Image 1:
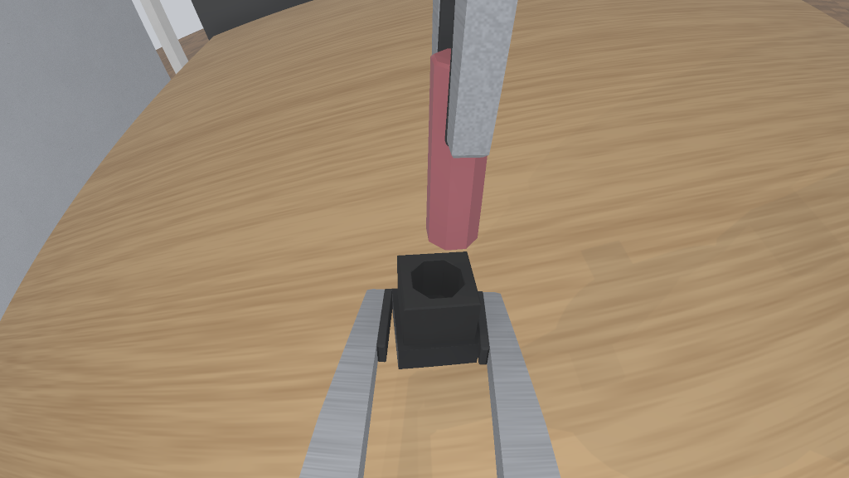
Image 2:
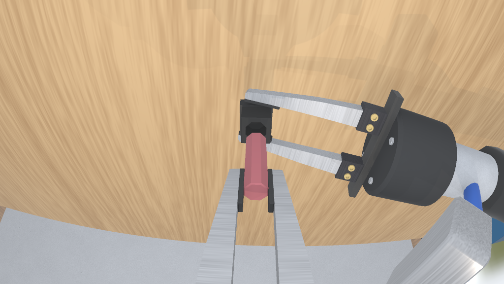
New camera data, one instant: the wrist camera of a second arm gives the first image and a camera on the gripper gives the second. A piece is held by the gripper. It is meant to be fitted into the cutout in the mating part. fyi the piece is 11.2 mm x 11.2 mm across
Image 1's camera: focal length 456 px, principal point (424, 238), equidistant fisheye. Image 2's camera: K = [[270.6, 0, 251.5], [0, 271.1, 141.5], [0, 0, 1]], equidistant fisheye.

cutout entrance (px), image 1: (437, 278)
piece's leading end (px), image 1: (451, 234)
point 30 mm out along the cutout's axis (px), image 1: (445, 178)
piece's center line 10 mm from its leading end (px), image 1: (454, 200)
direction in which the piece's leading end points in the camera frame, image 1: [-0.02, 0.74, 0.67]
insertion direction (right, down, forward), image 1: [-0.04, 0.74, 0.67]
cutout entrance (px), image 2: (255, 131)
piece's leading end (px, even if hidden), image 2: (256, 140)
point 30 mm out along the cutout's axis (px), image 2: (255, 160)
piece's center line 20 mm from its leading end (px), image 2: (255, 162)
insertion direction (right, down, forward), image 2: [0.02, -0.55, 0.84]
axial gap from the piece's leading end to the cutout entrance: 14.3 mm
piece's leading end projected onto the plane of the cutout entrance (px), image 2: (256, 127)
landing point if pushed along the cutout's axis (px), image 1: (446, 277)
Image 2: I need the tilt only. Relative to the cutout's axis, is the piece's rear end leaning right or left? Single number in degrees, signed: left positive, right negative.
0
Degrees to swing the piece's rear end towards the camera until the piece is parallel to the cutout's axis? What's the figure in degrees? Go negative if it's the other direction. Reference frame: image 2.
+1
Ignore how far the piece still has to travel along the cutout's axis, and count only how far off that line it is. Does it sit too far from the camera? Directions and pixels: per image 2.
No.
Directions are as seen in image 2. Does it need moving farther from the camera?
Yes.
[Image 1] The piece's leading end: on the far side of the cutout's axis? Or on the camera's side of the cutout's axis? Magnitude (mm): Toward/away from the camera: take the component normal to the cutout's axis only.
0.5 mm to the far side
